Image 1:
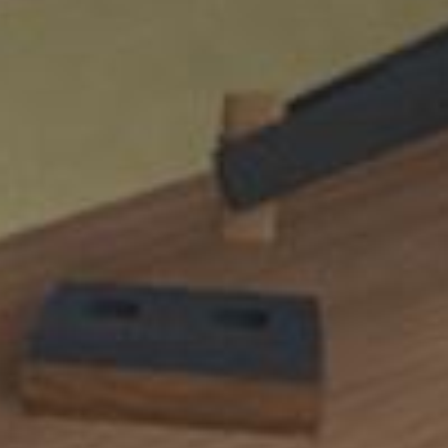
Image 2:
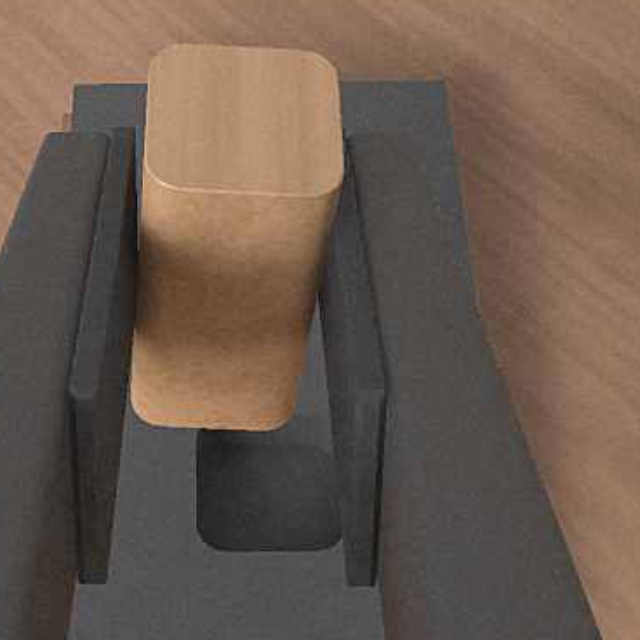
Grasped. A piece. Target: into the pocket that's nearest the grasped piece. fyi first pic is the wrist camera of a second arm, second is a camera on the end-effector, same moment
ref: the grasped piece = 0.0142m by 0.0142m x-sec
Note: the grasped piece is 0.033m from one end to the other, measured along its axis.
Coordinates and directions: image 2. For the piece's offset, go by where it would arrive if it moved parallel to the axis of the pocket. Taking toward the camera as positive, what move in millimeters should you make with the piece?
0.6 mm

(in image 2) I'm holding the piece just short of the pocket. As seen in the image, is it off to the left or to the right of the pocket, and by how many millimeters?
To the left, 5.6 mm

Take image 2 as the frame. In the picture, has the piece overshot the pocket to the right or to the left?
It has overshot to the left.

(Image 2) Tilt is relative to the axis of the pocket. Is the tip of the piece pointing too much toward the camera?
Yes

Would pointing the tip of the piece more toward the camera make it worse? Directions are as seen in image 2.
Yes

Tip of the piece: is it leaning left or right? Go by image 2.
Left.
